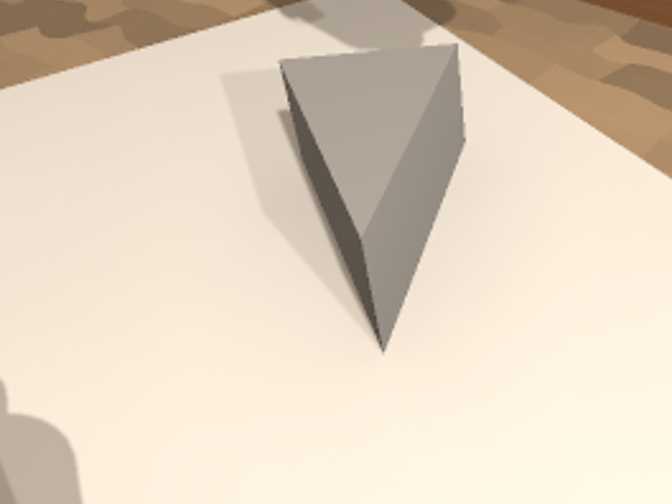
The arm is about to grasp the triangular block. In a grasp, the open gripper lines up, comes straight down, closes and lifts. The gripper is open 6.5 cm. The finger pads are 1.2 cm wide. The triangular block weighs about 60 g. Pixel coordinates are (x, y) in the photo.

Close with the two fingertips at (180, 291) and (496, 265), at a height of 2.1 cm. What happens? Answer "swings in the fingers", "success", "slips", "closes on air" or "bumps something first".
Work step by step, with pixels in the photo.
Way in: clear.
The fingers overlap it by 1.4 cm from their tips.
Width at the pads: 0.3 cm
Once gripped, the pads press on it about 20° from head-on.
Weight: about 60 g
Center of mass: (376, 154), 4.6 cm horizontally from the middle of where it's gripped
The pads can hold that.
Answer: success
